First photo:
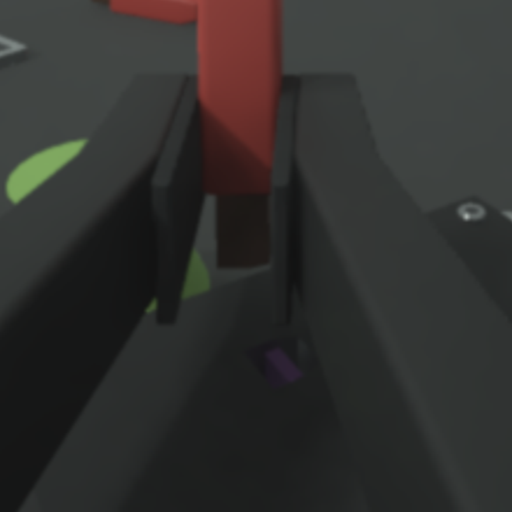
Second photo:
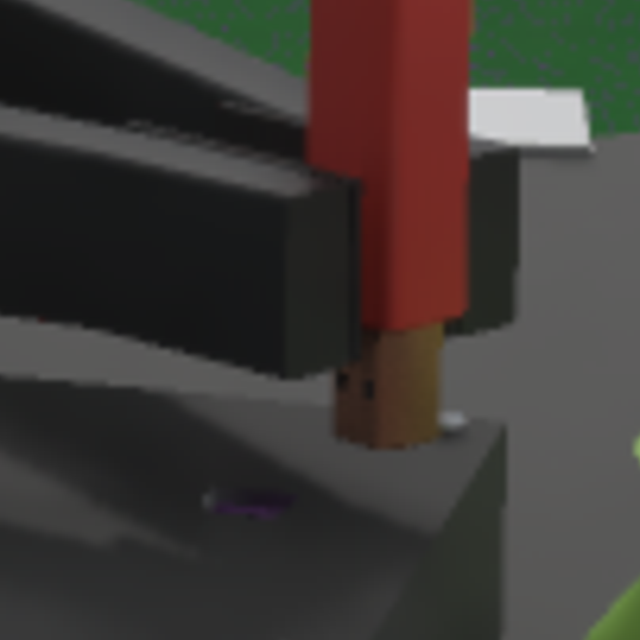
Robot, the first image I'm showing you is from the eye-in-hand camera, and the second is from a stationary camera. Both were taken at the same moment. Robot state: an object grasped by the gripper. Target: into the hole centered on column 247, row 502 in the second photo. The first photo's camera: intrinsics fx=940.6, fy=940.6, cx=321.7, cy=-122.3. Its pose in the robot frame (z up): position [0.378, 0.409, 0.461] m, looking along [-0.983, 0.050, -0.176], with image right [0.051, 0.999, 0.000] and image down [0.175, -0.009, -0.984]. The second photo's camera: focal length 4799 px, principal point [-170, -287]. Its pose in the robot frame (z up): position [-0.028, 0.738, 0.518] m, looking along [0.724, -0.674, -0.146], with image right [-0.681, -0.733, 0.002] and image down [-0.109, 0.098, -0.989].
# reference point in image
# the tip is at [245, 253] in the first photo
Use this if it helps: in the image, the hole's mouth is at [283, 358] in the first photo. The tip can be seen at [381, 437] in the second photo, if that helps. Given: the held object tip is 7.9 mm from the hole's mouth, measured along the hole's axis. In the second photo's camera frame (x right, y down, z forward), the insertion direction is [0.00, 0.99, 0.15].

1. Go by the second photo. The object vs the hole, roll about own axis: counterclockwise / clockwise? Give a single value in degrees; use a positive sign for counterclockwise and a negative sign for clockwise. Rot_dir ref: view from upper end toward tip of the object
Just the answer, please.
-32
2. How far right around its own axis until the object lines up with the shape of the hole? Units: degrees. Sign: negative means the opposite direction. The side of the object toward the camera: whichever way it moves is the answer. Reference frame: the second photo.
32
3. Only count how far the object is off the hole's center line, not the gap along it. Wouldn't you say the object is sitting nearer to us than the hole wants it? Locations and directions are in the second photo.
Yes
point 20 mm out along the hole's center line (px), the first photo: [282, 219]
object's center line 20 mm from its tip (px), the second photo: [385, 230]
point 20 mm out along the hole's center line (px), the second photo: [250, 297]
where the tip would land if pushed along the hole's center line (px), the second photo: [380, 519]
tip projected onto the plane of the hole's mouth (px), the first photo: [246, 304]
